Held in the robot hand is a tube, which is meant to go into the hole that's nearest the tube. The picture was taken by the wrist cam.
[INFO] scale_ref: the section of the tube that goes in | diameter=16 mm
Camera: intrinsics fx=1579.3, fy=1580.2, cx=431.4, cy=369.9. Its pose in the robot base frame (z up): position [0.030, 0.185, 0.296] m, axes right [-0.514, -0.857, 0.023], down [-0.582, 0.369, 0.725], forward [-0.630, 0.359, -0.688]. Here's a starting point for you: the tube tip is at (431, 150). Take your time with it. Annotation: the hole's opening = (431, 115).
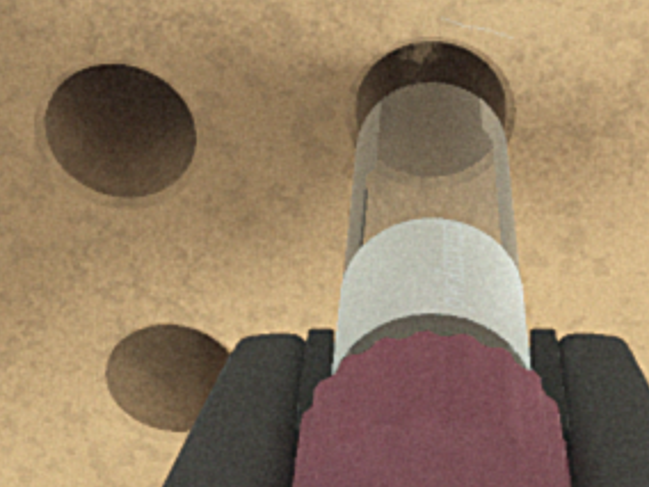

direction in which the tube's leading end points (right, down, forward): [0.00, -0.51, 0.86]
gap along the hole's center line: 0.0082 m
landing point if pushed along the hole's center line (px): (430, 114)
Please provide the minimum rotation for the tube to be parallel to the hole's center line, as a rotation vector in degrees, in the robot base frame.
[-3, -5, 0]
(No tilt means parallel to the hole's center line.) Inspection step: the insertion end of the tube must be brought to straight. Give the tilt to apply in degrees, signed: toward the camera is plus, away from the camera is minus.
6°
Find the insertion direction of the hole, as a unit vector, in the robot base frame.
[-0.15, 0.08, -0.99]
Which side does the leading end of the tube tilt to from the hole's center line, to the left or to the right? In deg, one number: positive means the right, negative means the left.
1
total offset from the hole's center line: 0.0001 m
